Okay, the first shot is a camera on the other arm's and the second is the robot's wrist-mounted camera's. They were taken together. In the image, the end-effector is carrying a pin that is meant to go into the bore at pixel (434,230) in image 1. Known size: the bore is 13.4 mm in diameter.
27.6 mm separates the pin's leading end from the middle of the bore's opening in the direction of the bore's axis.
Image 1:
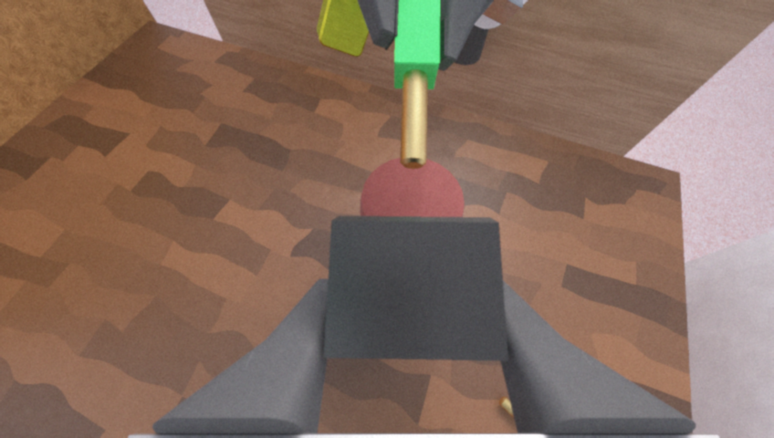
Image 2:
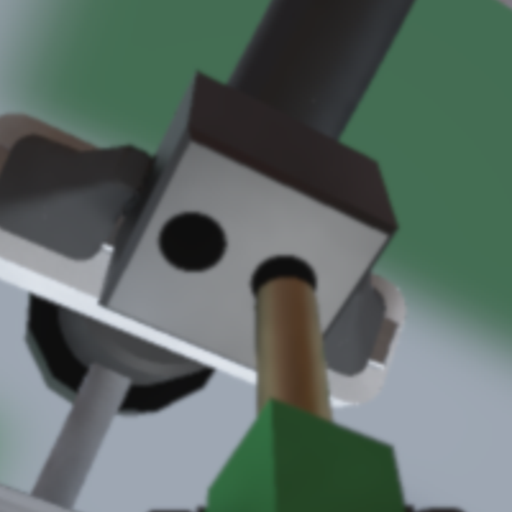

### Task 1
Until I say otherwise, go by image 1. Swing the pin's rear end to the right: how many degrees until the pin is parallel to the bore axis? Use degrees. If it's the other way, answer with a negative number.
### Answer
-2
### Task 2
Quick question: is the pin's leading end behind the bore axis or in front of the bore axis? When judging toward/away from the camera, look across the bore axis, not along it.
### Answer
behind
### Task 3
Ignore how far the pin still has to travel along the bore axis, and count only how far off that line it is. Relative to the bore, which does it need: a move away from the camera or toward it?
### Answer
toward
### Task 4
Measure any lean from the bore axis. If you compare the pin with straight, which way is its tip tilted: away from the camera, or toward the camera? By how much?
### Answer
Away from the camera, 2 degrees
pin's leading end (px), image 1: [413, 165]
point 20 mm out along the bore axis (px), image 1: [433, 174]
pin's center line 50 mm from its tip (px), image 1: [415, 54]
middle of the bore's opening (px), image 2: [283, 284]
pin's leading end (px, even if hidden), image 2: [285, 301]
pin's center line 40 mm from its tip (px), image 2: [298, 471]
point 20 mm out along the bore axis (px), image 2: [287, 339]
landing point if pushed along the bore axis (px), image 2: [280, 227]
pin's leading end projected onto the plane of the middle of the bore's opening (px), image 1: [413, 235]
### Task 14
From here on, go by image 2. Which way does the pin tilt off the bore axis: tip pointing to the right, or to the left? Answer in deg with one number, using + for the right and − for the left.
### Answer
0
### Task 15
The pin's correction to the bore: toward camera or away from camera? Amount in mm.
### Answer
Away from camera, 12.5 mm.
